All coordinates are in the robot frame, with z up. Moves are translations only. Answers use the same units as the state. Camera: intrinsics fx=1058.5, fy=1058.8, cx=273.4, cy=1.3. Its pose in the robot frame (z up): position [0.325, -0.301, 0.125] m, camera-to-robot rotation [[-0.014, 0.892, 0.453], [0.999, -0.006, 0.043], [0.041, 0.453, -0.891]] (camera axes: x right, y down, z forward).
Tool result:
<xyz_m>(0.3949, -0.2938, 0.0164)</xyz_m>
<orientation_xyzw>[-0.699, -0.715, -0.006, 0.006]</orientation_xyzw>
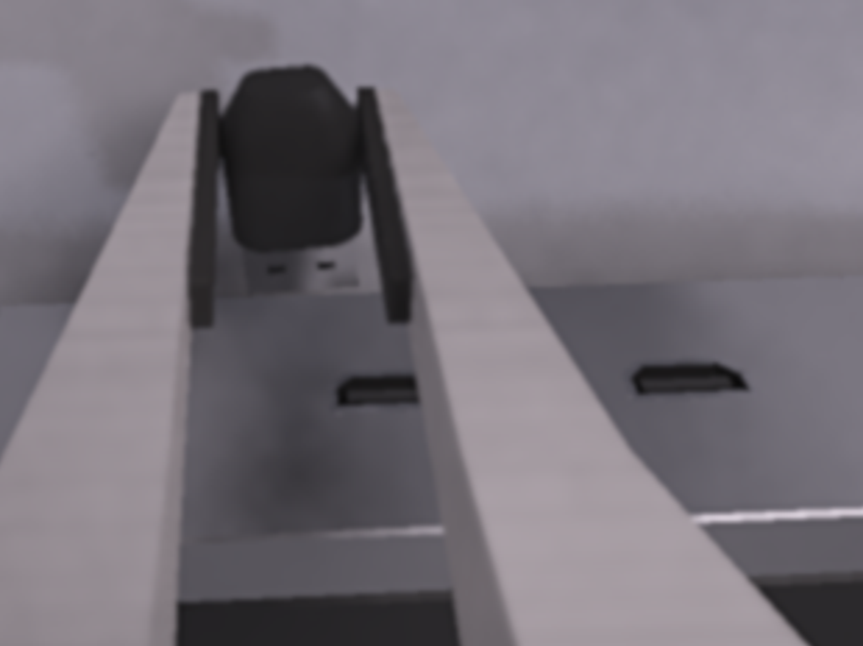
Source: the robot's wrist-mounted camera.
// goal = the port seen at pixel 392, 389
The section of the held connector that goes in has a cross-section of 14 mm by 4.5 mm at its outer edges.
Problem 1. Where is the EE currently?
(0.3949, -0.2938, 0.0164)
